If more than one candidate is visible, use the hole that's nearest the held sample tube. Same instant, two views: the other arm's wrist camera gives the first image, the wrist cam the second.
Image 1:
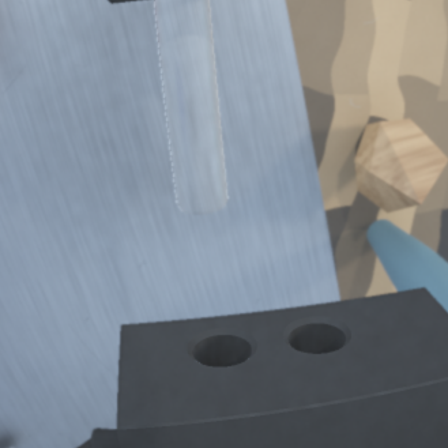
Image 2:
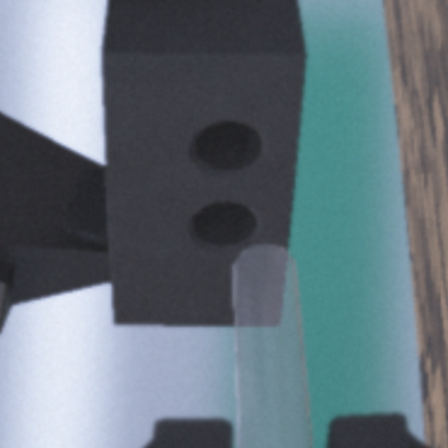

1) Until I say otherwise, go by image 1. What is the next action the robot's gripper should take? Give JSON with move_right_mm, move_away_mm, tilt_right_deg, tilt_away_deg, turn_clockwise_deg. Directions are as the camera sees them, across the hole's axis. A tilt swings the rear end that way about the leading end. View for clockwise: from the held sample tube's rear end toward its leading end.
{"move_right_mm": 1.5, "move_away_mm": -3.8, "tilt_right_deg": 3, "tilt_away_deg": 1, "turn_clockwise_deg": 0}
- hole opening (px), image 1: [222, 346]
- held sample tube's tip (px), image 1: [202, 205]
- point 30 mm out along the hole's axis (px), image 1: [211, 180]
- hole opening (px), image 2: [228, 150]
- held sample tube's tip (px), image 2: [264, 263]
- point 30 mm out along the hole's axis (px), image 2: [235, 300]
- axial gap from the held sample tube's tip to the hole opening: 24.6 mm
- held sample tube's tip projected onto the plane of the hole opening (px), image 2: [255, 144]
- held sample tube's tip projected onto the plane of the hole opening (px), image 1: [212, 334]

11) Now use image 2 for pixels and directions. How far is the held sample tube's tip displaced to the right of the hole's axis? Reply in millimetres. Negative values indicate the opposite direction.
+4.0
